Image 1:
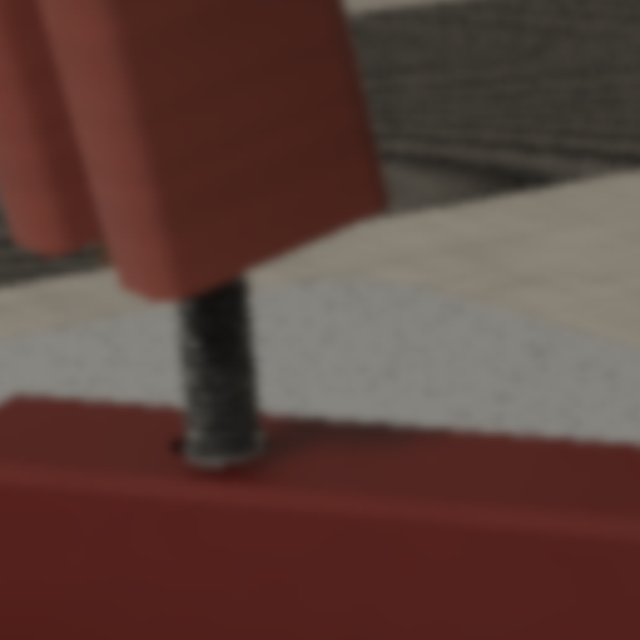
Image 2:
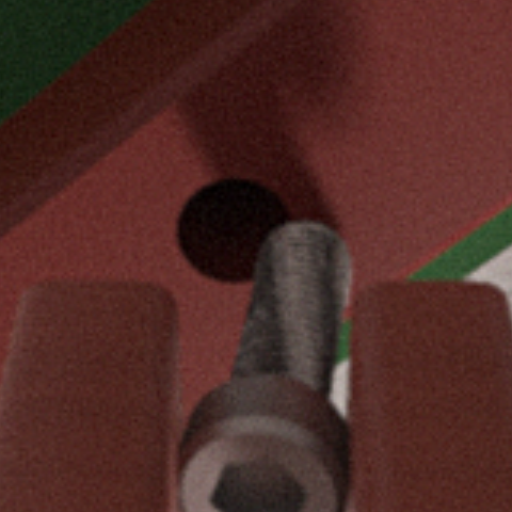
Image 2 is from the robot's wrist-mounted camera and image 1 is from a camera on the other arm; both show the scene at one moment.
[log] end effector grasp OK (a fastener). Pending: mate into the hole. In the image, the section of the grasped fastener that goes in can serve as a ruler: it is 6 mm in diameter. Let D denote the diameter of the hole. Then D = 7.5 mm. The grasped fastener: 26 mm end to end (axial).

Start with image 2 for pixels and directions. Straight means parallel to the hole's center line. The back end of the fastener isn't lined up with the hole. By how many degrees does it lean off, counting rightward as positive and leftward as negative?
-7°
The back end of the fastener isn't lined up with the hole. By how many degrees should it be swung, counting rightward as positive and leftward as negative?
+7°
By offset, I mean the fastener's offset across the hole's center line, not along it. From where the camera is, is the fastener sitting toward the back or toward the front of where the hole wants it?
back
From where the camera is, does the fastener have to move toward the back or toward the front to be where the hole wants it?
front
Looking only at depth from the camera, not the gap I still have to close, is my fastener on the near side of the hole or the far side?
It's on the far side.
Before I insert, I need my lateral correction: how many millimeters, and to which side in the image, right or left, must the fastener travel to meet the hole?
4.5 mm, left
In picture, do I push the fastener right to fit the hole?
No
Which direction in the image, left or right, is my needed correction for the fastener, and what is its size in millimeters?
Left, 4.5 mm
